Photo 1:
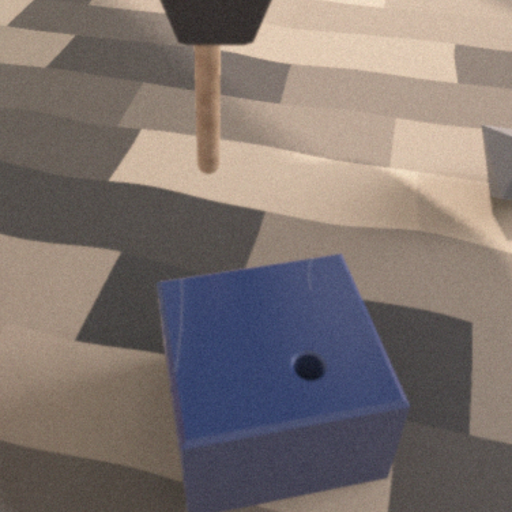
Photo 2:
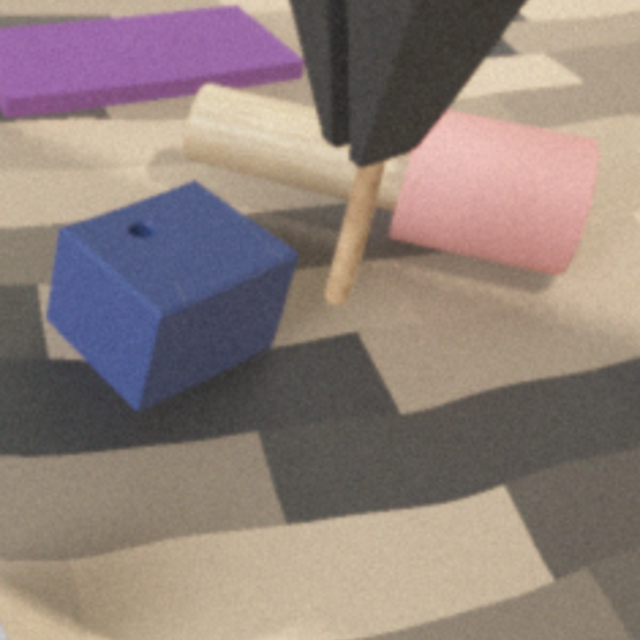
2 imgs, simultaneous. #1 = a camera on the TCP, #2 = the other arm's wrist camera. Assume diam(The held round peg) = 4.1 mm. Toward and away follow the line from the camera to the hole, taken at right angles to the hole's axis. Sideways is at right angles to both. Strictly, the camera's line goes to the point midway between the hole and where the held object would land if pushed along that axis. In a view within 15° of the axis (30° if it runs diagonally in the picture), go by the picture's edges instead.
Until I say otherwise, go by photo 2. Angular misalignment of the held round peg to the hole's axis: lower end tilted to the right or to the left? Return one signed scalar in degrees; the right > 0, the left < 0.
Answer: 1
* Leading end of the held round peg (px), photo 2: (335, 302)
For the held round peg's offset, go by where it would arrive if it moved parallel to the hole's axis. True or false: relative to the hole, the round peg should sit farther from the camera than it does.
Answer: True
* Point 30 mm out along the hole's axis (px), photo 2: (166, 79)
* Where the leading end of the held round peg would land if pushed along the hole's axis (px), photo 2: (325, 331)
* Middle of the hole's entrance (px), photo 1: (308, 365)
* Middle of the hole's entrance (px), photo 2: (142, 229)
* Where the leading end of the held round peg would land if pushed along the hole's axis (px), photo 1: (209, 195)
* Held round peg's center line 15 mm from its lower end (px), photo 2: (357, 222)
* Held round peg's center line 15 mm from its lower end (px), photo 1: (207, 103)
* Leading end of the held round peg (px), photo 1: (208, 171)
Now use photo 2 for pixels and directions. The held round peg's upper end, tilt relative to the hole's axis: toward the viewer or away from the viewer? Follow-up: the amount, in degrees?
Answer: Toward, 1°
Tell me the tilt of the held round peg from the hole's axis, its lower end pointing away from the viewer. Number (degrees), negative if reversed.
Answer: 1
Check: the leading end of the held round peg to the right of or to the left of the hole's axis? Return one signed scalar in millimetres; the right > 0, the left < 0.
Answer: 34
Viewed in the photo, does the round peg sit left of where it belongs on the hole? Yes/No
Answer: No
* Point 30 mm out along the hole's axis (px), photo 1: (326, 216)
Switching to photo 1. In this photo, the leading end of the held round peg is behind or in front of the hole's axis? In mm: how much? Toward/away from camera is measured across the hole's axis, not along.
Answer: Behind, 35 mm
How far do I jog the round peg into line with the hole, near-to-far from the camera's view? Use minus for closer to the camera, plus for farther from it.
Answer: -35 mm
